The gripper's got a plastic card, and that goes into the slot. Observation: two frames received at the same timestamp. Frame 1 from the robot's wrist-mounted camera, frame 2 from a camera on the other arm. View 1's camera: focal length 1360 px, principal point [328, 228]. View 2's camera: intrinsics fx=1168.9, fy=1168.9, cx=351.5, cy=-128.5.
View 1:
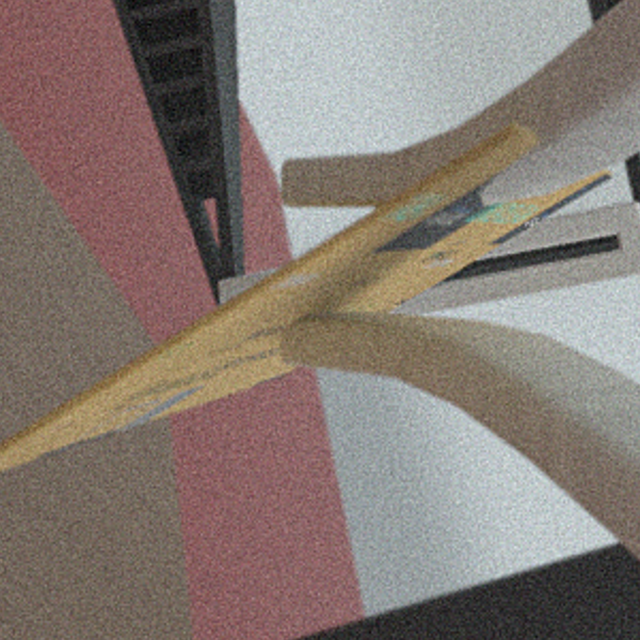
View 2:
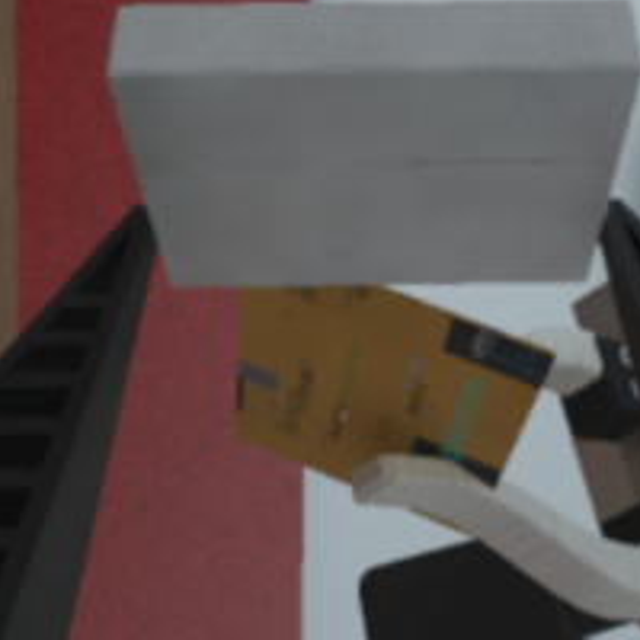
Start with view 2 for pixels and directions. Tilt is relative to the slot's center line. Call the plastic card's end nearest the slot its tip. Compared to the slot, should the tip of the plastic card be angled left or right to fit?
Left.
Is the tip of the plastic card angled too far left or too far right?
Too far right
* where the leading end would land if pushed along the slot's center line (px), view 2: [396, 254]
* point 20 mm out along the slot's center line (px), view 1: [414, 285]
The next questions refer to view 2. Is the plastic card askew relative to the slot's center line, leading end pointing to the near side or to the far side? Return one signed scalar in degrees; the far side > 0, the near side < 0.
2
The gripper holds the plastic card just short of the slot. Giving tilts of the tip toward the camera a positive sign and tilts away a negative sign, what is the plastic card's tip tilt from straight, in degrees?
-2°
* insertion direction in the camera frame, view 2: [-0.02, -0.70, -0.72]
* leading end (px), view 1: [439, 277]
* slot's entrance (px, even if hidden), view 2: [377, 253]
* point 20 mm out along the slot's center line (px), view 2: [378, 309]
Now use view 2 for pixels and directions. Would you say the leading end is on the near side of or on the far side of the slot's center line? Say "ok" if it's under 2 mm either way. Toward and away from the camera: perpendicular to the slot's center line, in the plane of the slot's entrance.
ok
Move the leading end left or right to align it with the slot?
left
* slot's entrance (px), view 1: [428, 277]
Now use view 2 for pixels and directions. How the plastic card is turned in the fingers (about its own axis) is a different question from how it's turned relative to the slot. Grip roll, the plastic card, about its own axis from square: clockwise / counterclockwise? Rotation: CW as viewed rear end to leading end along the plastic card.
counterclockwise
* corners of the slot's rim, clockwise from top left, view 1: [247, 303], [615, 234], [619, 250], [250, 318]
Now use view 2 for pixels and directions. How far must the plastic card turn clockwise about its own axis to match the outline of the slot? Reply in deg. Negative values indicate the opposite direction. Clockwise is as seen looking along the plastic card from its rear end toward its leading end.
20
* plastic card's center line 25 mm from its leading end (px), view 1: [397, 284]
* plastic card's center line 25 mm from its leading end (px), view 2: [380, 359]
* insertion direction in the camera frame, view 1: [0.17, -0.02, 0.99]
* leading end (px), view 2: [396, 292]
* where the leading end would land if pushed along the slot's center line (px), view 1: [447, 272]
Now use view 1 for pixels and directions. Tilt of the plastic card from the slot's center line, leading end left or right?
right
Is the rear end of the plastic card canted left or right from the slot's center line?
left
